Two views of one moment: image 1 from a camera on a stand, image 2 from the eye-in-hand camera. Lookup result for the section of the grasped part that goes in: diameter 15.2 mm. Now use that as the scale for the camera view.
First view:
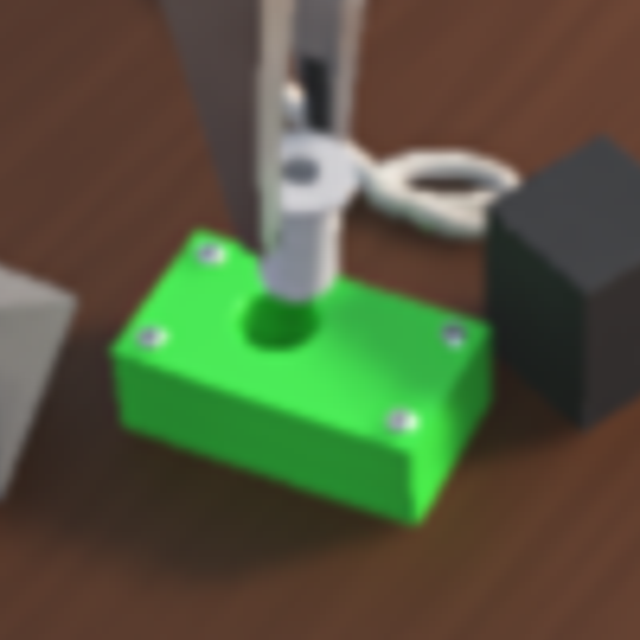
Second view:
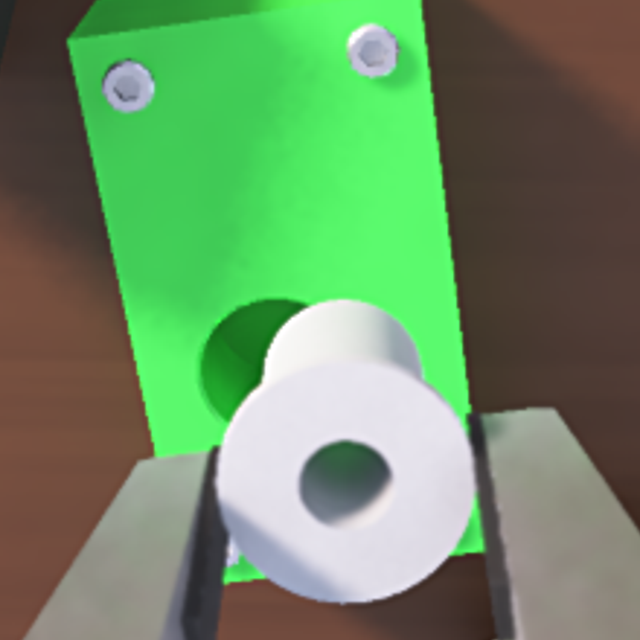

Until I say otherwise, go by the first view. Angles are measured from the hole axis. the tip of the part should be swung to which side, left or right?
right

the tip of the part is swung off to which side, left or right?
left

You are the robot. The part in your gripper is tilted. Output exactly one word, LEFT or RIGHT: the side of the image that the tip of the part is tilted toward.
LEFT

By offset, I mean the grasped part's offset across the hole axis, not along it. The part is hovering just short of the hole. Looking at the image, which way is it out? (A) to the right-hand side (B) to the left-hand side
A

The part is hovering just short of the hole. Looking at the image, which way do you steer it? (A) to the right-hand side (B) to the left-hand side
B

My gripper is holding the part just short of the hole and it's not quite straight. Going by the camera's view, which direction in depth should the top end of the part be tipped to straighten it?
Away from the camera

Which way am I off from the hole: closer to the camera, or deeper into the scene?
Closer to the camera.

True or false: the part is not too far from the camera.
True
